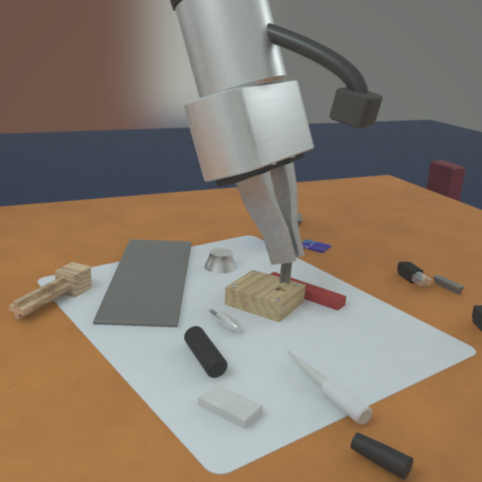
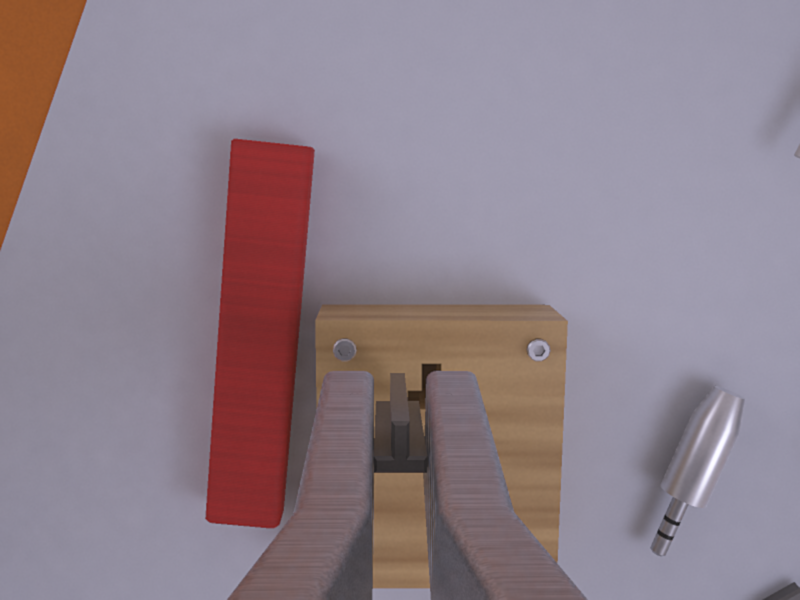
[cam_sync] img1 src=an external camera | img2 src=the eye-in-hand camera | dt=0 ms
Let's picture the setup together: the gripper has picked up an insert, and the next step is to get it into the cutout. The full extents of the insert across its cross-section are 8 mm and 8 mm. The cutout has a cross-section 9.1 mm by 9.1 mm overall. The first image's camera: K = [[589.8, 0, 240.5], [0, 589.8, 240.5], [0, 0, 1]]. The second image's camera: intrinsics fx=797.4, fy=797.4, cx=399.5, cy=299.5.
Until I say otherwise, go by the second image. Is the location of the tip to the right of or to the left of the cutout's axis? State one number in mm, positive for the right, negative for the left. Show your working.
Tip at (397, 393), cutout at (431, 386)
Gap along the axis ≈ 4.2 mm
Pushed straight in, it lands at (396, 387)
Its miss has a component of 34.2 px to the left
Scale that way ≈ 5.24 px/mm
Offset = 34.2 / 5.24 = 6.5 mm
So: -6.5
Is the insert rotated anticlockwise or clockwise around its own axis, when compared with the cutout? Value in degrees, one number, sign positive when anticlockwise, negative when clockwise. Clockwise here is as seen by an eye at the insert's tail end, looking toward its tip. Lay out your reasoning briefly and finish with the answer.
Across its tip, its midline runs from (378, 393) to (416, 393)
Matched to the cutout, that would run from (378, 393) to (416, 393)
So it's rolled about 0°
So: 0
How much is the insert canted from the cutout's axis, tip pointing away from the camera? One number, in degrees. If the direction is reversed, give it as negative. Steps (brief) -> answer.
If it were straight, the insert would be seen about 17° from end-on
It's seen about 15° from end-on
Its tail end leans 17 - 15 = 2° nearer to the camera, so its tip points further from the camera
So: 2
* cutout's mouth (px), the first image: (281, 289)
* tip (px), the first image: (285, 282)
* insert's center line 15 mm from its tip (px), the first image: (286, 266)
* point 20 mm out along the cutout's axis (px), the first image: (283, 268)
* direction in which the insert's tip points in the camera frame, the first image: [-0.08, 0.93, 0.37]
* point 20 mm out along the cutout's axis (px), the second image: (438, 420)
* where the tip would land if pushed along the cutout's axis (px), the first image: (284, 286)
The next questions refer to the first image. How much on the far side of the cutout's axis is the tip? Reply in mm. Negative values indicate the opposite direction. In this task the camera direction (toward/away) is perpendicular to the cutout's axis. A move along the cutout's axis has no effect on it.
6.0
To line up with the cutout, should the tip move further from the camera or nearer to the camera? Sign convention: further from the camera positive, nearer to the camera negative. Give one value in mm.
-6.0
